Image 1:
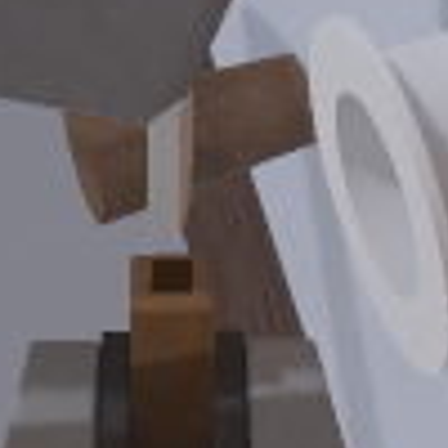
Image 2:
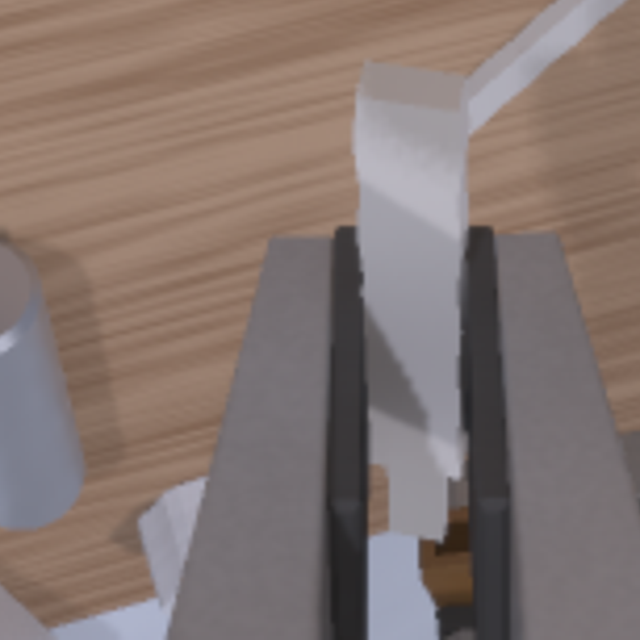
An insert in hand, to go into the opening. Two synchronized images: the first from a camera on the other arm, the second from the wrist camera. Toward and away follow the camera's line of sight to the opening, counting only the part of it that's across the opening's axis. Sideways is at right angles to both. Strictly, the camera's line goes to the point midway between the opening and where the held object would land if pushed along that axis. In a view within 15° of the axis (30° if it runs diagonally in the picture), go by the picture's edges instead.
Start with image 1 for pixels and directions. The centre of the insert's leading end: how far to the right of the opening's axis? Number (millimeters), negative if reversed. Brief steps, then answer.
Leading end at x=169, y=216, opening at x=171, y=276
Gap along the axis ≈ 2.5 mm
Pushed straight in, it lands at x=170, y=256
Its miss has a component of 1.5 px left
Scale that way ≈ 17.25 px/mm
Offset = 1.5 / 17.25 = 0.1 mm
Answer: -0.1
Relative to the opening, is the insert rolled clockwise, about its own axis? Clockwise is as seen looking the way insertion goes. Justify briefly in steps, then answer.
Across its leading end, its midline runs from x=154, y=214 to x=185, y=218
Matched to the opening, that would run from x=153, y=216 to x=185, y=216
So it's rolled about 11° clockwise
Answer: yes
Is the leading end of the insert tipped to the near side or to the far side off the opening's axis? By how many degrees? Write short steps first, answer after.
If it were straight, the insert would be seen about 65° from end-on
It's seen about 52° from end-on
Its tail end leans 65 - 52 = 13° to the near side, so its leading end points to the far side
Answer: 13 degrees to the far side
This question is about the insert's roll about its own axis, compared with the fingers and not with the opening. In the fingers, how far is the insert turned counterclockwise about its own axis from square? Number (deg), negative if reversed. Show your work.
Across its leading end, its midline runs from x=154, y=214 to x=185, y=218
Square in the fingers, that would run from x=153, y=216 to x=185, y=216
So it's rolled about 11° clockwise
Answer: -11
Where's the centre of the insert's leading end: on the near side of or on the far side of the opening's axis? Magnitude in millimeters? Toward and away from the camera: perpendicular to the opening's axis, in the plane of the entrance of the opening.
2.6 mm to the far side
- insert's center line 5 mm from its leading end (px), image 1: x=169, y=147
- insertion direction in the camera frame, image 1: [0.01, 0.97, 0.25]
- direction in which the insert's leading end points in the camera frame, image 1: [0.01, 0.89, 0.47]
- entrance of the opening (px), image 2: x=464, y=536
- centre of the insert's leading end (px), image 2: x=419, y=525
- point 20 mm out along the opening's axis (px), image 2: x=395, y=395
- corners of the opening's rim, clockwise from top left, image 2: x=434, y=523, x=493, y=516, x=495, y=548, x=434, y=556
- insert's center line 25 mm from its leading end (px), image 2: x=415, y=334
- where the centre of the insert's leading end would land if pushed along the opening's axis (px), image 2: x=427, y=541
